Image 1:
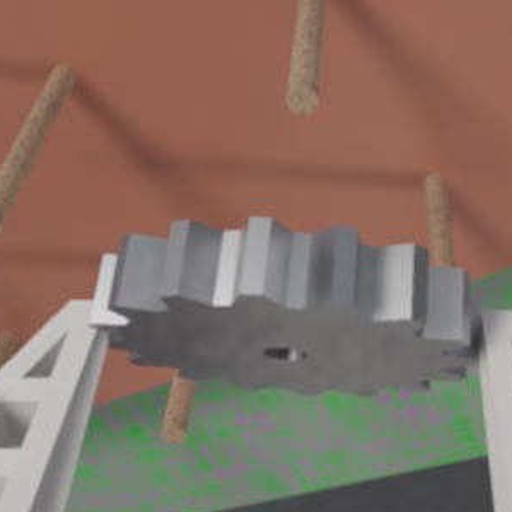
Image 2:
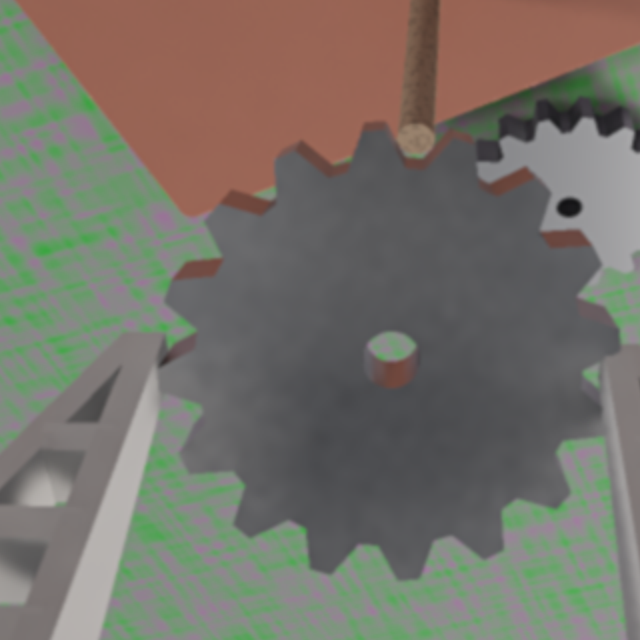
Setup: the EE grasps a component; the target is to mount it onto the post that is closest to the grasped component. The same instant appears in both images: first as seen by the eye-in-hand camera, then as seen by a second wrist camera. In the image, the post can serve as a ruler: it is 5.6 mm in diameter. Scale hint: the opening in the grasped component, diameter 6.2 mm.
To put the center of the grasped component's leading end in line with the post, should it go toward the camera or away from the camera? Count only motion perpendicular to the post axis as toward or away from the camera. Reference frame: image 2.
Away
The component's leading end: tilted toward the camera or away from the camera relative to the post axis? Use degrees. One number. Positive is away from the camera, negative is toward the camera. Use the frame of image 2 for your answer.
+28
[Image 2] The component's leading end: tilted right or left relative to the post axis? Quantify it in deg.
Left, 1°
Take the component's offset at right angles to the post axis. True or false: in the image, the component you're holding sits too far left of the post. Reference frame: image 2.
True
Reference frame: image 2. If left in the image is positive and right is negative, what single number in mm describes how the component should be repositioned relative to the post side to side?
-1.2 mm
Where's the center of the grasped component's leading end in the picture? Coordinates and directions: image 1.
(292, 288)
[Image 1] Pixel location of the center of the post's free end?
(302, 100)
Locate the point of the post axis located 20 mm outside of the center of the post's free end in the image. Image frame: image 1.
(294, 171)
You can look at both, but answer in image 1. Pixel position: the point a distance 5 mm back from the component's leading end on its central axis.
(288, 325)
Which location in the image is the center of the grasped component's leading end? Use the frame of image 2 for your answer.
(391, 335)
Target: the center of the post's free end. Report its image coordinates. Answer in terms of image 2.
(415, 139)
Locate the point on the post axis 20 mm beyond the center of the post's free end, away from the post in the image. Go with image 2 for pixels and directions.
(409, 225)
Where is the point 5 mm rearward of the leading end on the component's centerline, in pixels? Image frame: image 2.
(391, 348)
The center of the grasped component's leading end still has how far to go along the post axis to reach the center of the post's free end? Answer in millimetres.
42.6 mm
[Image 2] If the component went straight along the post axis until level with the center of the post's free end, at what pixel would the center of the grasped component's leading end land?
(408, 126)
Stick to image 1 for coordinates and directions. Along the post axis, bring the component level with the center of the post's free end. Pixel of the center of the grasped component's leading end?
(308, 111)
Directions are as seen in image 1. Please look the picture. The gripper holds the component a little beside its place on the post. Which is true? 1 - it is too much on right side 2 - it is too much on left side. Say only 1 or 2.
1
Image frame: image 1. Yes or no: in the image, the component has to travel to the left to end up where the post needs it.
Yes
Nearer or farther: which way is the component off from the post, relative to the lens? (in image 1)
Farther
